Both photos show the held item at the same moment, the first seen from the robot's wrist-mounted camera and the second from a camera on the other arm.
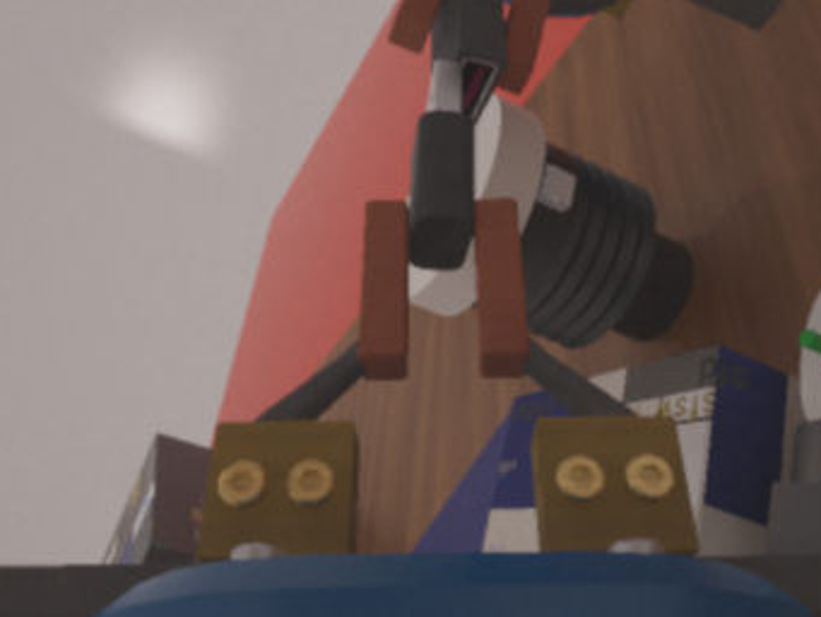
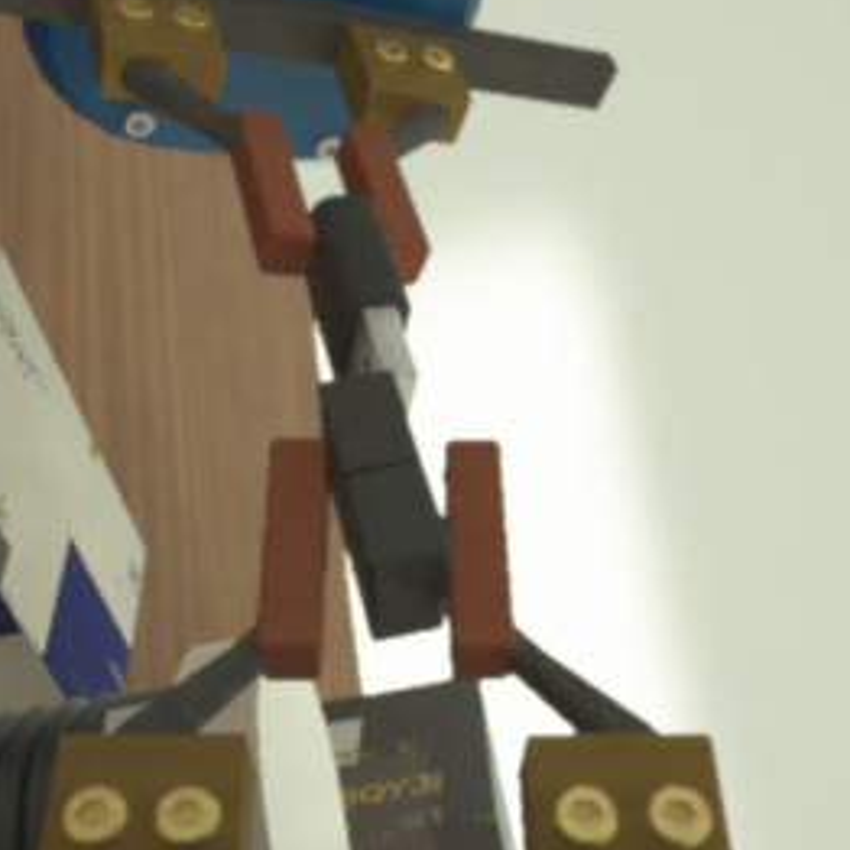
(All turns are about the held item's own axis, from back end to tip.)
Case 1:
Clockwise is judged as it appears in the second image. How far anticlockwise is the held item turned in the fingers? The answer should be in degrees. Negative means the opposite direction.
8
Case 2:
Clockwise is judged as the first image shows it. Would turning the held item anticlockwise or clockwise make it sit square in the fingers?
anticlockwise
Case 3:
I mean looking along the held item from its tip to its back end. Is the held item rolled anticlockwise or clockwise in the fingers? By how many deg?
8° anticlockwise
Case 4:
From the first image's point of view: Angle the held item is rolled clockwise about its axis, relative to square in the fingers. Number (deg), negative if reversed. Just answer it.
8
